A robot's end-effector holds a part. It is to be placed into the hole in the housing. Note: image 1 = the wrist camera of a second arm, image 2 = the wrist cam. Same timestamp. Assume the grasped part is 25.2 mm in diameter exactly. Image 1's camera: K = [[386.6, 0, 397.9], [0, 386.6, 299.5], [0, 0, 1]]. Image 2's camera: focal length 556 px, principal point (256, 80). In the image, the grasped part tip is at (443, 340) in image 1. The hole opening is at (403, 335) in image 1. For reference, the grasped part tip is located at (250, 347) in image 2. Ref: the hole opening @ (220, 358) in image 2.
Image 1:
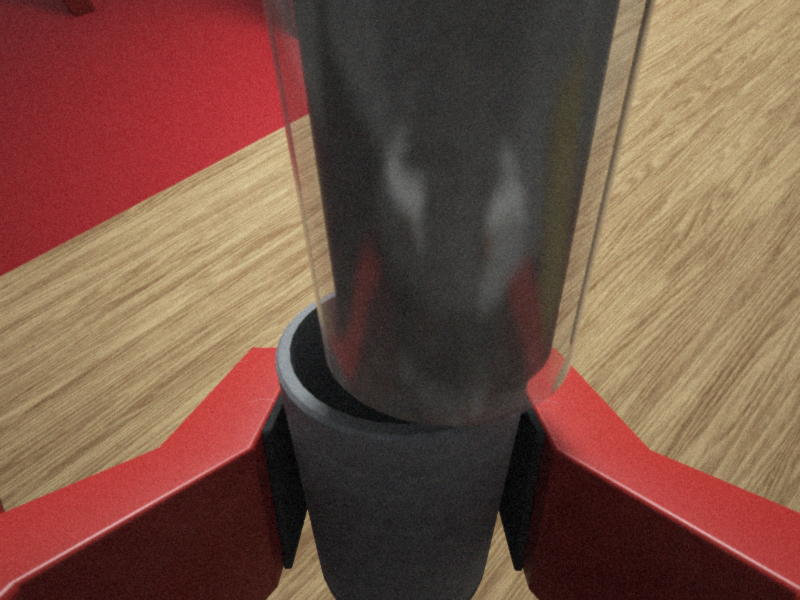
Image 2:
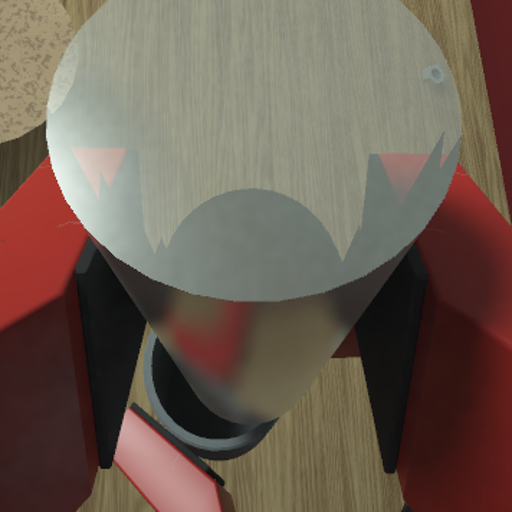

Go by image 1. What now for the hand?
Swing the part's rear end 2° right, pivoting on its leading end. Move the part 4.6 mm left and 3.4 mm away from the camera. Then push it straight in.
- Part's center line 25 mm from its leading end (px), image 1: (448, 71)
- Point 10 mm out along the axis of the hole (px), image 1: (403, 259)
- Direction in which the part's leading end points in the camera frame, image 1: [0.04, 0.86, 0.51]
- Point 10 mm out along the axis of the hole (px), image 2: (220, 347)
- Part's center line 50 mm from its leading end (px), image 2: (251, 270)
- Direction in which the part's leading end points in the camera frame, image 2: [-0.01, 0.58, 0.82]
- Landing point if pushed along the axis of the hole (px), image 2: (249, 350)
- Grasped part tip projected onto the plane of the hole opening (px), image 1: (442, 356)
